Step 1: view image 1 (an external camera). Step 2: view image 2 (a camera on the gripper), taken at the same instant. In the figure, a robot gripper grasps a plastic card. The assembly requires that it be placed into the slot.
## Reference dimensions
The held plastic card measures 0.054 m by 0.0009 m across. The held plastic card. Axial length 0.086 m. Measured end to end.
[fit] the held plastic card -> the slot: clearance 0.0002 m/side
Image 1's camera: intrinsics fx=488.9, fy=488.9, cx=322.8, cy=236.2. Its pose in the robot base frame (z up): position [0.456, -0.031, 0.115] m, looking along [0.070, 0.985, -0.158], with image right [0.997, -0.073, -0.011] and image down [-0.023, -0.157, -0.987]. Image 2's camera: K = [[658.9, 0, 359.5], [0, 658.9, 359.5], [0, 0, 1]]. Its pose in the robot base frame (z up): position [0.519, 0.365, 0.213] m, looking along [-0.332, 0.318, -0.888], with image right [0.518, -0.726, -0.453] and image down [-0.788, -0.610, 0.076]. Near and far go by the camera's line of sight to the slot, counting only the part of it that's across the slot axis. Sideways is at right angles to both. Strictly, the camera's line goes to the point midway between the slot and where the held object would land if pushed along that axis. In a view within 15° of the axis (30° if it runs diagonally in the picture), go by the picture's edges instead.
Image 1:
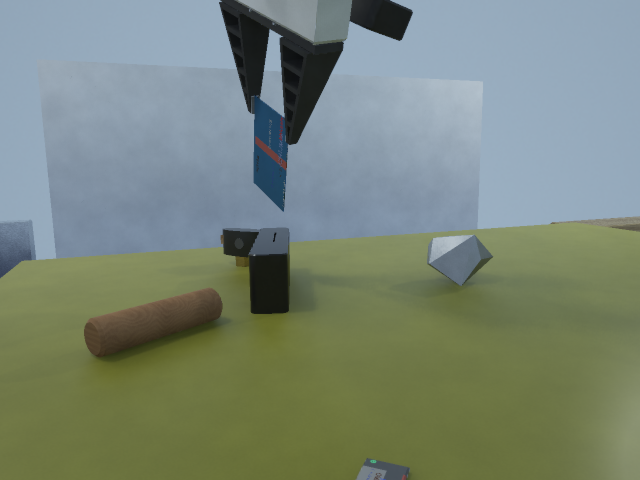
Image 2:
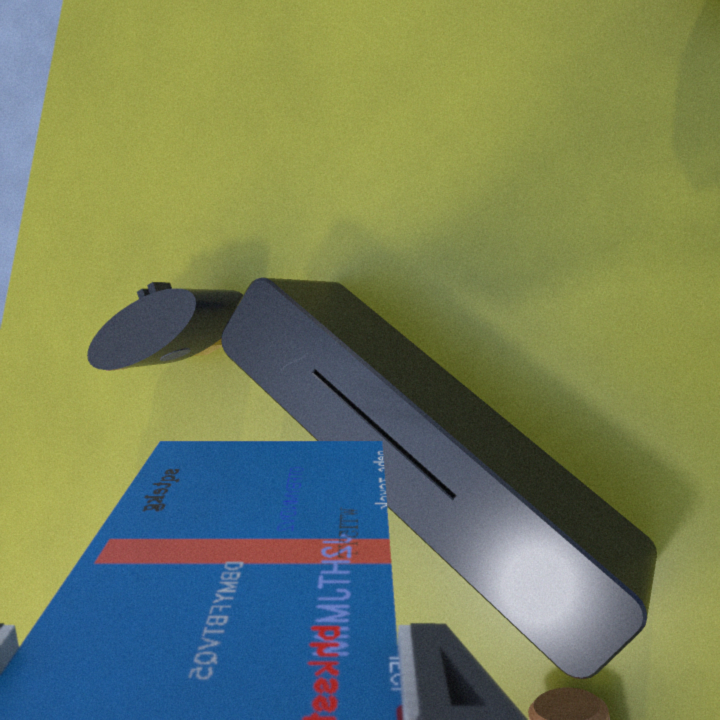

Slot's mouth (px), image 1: (274, 237)
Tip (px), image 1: (268, 196)
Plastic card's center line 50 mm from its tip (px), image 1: (269, 147)
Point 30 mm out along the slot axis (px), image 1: (273, 203)
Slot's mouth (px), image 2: (380, 431)
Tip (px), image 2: (271, 442)
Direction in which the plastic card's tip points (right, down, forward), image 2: [0.00, -0.31, 0.95]
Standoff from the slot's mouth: 35.8 mm
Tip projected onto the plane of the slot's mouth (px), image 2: (341, 419)
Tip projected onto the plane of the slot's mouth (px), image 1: (269, 235)
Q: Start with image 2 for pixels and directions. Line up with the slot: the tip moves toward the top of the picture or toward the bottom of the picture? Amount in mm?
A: Down, 7.1 mm
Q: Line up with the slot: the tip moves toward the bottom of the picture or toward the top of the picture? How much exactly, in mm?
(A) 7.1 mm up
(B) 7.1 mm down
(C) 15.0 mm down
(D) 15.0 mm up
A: B
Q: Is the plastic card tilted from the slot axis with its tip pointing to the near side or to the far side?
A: Far side
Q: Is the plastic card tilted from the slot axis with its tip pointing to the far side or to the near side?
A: Far side
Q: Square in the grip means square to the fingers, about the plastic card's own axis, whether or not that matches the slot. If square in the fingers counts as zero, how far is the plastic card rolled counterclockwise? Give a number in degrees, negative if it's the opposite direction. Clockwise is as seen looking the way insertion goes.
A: 0
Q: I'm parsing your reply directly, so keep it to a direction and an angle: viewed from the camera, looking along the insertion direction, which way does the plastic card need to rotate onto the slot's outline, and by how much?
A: clockwise 33°
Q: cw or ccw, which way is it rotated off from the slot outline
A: ccw
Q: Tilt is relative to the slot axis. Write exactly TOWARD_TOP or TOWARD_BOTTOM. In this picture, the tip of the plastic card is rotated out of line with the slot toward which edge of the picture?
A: TOWARD_TOP
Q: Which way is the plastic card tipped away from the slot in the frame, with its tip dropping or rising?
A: rising
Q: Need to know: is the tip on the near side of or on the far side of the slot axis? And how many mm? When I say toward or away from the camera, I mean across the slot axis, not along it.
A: Far side, 10.6 mm
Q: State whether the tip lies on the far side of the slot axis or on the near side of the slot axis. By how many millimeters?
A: Far side, 10.6 mm
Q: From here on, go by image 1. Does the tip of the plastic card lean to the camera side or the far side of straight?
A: It leans to the far side, by 29°.
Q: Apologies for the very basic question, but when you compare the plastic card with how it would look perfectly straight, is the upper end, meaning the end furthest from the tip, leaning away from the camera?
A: No
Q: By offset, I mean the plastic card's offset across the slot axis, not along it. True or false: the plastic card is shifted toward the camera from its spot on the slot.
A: False
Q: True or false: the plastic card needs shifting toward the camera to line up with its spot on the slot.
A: True
